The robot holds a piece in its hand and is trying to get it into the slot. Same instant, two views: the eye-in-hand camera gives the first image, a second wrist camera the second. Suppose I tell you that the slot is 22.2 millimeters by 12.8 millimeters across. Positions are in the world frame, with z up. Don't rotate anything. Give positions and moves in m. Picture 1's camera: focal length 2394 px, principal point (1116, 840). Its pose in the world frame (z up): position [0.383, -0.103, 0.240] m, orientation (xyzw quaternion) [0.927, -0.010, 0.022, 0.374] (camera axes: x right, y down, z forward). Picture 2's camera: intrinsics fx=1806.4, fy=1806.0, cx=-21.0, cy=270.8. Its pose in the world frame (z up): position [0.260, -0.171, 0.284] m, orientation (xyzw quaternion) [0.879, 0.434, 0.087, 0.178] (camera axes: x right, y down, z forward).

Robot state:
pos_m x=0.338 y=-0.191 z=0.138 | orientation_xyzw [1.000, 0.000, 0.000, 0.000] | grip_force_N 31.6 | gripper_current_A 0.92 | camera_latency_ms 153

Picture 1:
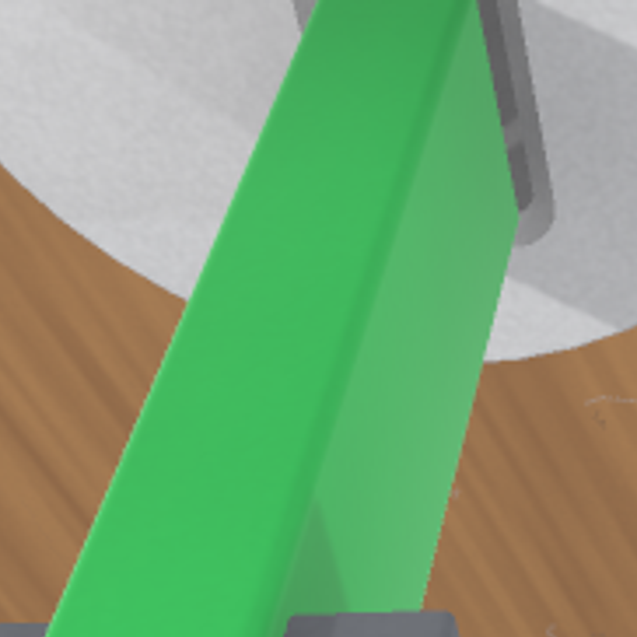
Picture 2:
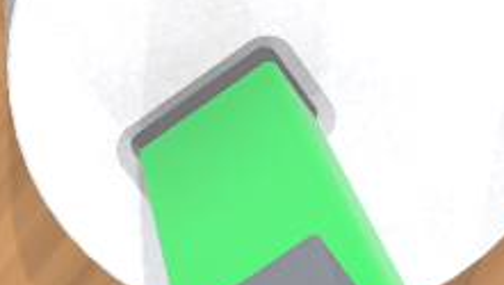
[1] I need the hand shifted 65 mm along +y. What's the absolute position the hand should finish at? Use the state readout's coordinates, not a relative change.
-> x=0.338 y=-0.126 z=0.138
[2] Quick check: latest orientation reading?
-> [1.000, 0.000, 0.000, 0.000]
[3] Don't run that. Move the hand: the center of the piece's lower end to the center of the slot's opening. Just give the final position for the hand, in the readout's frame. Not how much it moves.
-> x=0.338 y=-0.191 z=0.137
